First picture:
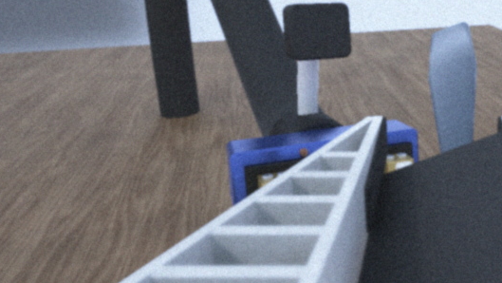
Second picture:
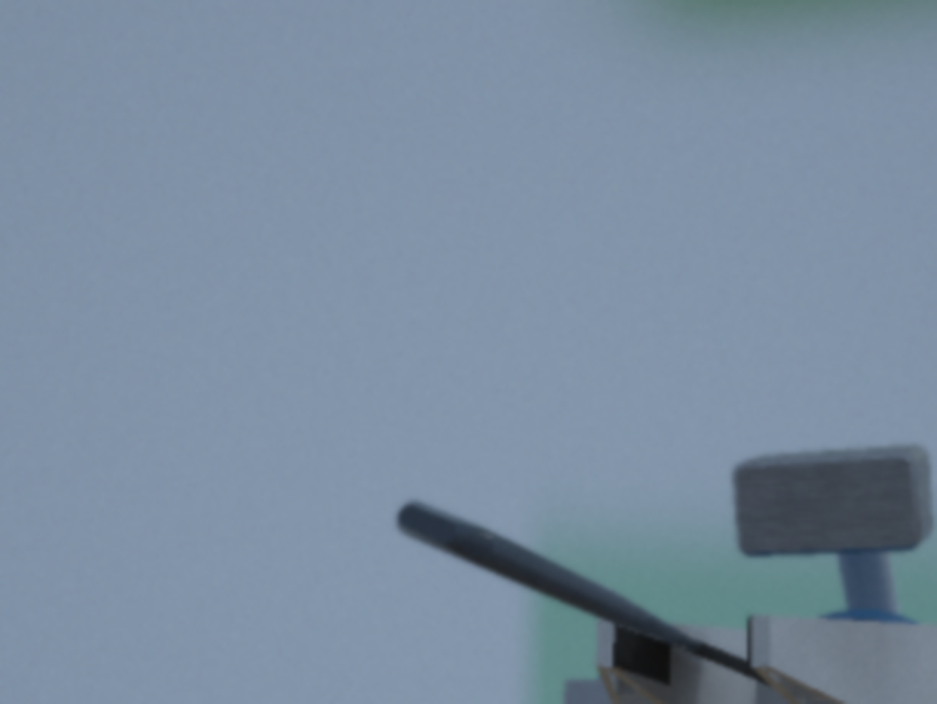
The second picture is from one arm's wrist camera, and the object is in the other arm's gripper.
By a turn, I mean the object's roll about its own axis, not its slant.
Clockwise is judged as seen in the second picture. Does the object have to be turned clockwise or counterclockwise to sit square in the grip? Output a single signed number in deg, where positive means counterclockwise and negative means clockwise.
22
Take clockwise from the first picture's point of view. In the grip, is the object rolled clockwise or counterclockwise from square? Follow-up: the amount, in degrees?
22 degrees counterclockwise
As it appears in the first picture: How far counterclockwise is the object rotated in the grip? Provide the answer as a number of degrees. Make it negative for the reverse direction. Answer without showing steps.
22
